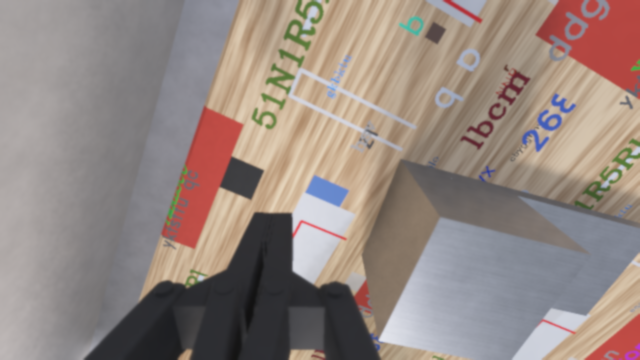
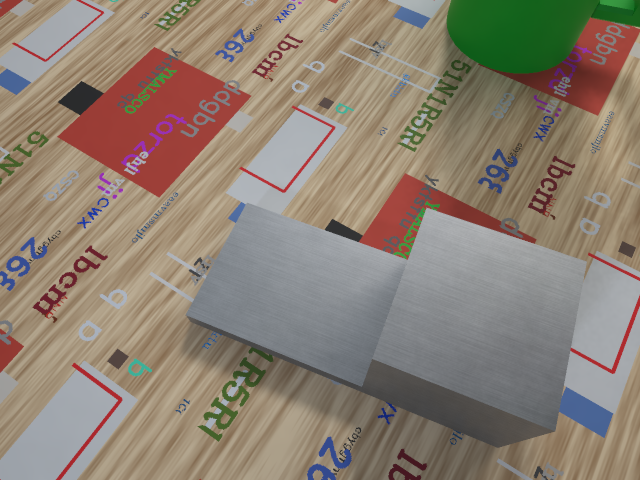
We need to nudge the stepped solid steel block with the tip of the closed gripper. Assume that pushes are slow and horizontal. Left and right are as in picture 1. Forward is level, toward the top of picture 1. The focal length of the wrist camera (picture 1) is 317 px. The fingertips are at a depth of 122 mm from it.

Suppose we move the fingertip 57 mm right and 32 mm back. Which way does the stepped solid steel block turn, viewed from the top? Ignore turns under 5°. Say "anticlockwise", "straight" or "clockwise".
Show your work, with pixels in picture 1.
The push goes from [274, 229] to [413, 291].
In picture 1, it goes mostly right.
The center of mass is at [472, 255]. Projected to the push's height, it's at [488, 278].
The push's line passes below the center of mass.
Pushing right, below the center of mass, turns it counterclockwise.
Answer: anticlockwise
